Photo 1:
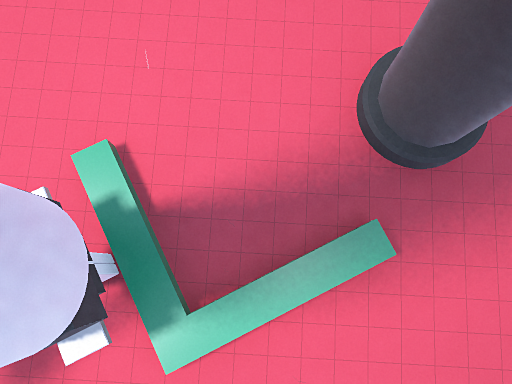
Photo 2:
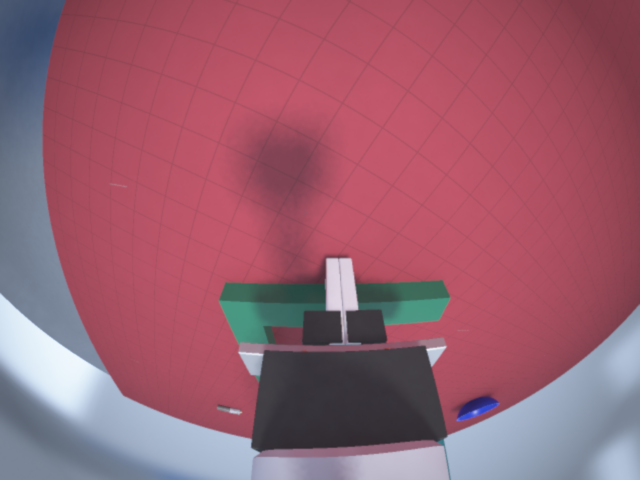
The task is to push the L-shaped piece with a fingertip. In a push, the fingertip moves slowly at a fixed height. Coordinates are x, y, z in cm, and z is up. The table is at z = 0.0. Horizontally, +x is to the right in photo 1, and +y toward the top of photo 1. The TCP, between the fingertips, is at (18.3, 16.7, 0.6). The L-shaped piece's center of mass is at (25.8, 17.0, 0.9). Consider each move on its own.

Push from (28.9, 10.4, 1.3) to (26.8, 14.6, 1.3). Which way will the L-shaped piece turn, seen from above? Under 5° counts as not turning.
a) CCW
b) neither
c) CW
b

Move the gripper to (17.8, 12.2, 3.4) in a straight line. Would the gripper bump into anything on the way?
No.

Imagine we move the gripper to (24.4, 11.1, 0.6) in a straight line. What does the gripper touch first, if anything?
The L-shaped piece
